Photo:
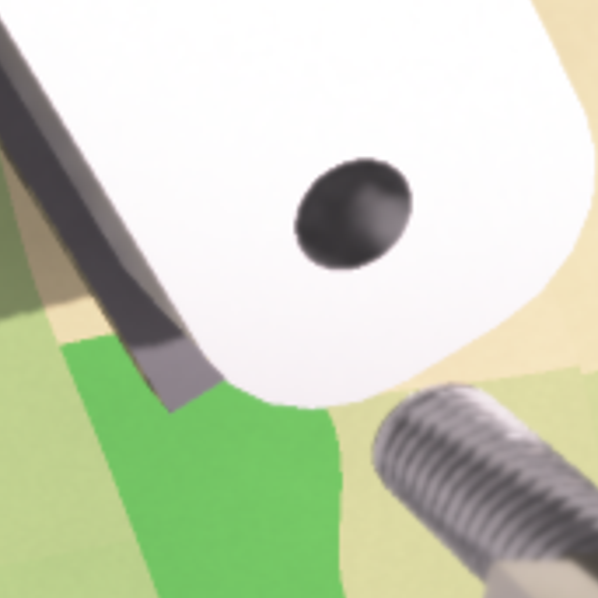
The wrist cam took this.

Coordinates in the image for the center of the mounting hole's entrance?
(353, 215)
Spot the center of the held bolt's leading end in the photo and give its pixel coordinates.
(432, 438)
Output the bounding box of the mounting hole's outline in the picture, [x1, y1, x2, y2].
[293, 157, 413, 271]
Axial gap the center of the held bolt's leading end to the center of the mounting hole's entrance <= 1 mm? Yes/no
No
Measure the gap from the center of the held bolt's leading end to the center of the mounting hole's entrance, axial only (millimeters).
27.2 mm
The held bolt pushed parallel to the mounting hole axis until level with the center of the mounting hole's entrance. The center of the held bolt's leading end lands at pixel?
(233, 253)
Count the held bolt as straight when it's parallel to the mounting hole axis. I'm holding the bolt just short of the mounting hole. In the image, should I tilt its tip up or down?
Down
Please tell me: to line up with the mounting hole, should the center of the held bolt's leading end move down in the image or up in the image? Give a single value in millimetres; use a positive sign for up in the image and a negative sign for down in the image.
+2.2
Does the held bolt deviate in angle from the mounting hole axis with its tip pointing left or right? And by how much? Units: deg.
Left, 4°
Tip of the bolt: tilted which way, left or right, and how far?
4° to the left
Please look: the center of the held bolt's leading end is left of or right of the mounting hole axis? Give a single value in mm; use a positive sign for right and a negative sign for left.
-6.3
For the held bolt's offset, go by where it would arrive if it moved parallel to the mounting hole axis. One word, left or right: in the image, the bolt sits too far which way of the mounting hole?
left
